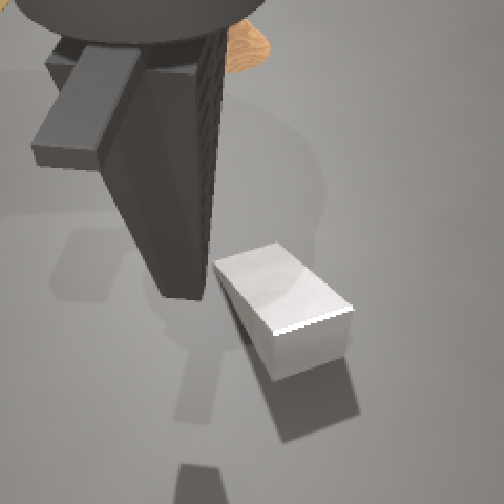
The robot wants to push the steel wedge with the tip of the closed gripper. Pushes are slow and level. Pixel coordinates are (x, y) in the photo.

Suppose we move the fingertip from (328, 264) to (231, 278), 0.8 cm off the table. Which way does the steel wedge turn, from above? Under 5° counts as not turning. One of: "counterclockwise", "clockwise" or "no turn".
counterclockwise
